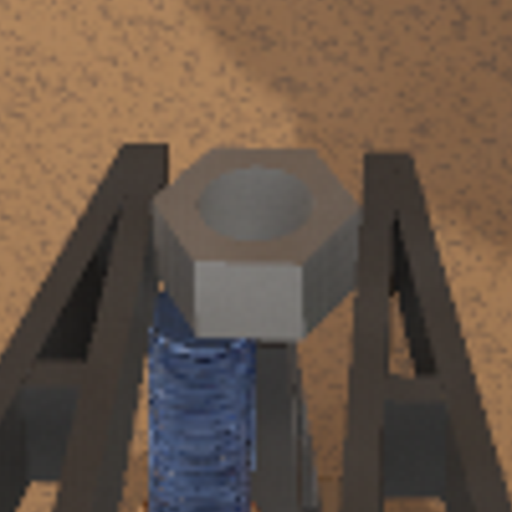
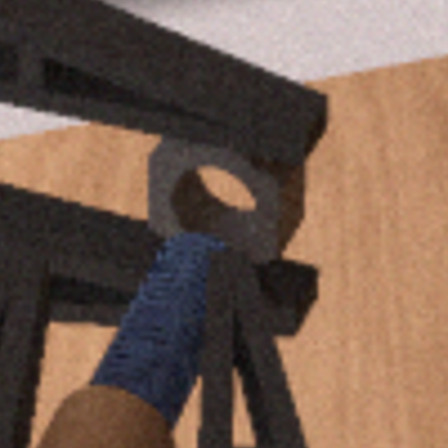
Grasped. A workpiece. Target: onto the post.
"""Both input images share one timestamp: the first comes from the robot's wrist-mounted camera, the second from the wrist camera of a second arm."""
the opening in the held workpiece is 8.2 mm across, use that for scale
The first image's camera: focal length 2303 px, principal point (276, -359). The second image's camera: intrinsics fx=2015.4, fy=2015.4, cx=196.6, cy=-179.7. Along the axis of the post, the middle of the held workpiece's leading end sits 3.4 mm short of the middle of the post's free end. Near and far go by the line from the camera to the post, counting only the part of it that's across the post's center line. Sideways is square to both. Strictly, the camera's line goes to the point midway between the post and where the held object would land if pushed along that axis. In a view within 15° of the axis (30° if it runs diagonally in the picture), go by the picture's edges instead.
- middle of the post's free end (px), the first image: (202, 311)
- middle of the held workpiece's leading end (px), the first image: (258, 280)
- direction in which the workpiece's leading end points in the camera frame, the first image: [0.02, 0.91, 0.41]
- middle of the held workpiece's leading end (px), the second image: (213, 207)
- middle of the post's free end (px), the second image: (201, 266)
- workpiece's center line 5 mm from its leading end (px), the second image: (232, 179)
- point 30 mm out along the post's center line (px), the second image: (291, 90)
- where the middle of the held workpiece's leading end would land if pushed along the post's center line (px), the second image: (202, 230)
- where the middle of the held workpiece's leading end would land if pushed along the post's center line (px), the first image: (257, 316)

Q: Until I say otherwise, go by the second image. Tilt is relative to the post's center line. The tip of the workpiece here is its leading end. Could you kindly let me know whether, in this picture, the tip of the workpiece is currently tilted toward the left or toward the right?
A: The tip is tilted toward the left.

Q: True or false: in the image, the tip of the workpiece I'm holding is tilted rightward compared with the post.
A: False

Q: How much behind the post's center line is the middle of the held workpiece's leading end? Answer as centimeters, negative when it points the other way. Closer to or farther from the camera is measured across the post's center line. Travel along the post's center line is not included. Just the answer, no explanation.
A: -0.37

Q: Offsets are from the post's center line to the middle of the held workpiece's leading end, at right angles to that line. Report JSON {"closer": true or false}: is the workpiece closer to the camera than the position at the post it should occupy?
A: {"closer": true}

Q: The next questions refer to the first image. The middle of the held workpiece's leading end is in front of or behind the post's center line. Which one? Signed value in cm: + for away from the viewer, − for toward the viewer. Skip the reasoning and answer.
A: -0.03

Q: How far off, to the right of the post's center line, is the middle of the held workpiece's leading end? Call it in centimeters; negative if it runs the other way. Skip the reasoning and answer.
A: 0.40

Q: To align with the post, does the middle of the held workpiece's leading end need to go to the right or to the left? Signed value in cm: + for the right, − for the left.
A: -0.40

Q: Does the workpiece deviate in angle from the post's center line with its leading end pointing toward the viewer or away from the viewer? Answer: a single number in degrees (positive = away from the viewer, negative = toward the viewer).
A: -4
